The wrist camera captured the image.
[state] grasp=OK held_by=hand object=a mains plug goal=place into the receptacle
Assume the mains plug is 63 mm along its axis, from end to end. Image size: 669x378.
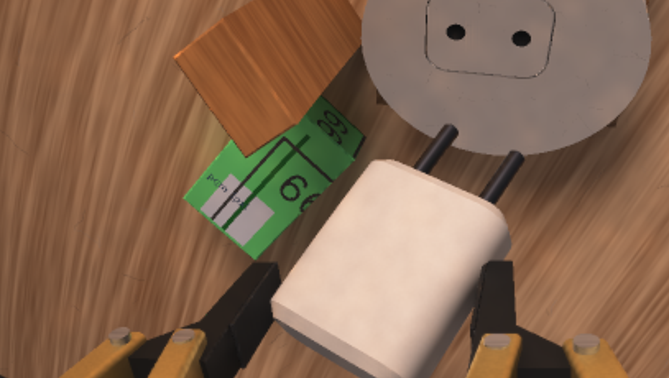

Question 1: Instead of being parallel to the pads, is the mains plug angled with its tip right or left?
Right

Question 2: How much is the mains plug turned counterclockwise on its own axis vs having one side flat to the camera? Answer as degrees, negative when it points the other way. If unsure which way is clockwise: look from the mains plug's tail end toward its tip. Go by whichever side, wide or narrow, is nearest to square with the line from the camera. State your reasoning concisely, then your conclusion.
Across its tip, its midline runs from [445, 125] to [525, 158]
Square to the camera, that would run from [446, 114] to [523, 169]
So it's rolled about 27° counterclockwise
Final answer: +27

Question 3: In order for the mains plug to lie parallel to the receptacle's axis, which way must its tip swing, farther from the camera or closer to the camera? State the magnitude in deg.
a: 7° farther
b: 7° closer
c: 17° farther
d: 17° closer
c

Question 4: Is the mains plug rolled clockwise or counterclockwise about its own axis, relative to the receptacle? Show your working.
Across its tip, its midline runs from [445, 125] to [525, 158]
Matched to the receptacle, that would run from [444, 121] to [526, 162]
So it's rolled about 8° counterclockwise
Final answer: Counterclockwise

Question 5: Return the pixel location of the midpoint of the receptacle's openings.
[488, 35]

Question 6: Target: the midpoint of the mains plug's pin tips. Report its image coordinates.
[484, 141]

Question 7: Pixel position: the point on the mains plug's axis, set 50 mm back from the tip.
[368, 308]

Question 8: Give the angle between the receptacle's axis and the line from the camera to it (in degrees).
34°

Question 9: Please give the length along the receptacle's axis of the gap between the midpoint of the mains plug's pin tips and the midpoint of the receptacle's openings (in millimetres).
45.1 mm

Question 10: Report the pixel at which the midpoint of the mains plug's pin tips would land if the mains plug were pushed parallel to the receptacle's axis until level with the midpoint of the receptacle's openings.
[496, 38]

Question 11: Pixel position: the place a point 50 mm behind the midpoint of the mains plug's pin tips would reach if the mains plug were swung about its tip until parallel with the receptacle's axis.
[468, 310]

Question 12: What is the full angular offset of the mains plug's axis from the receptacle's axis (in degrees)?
31°
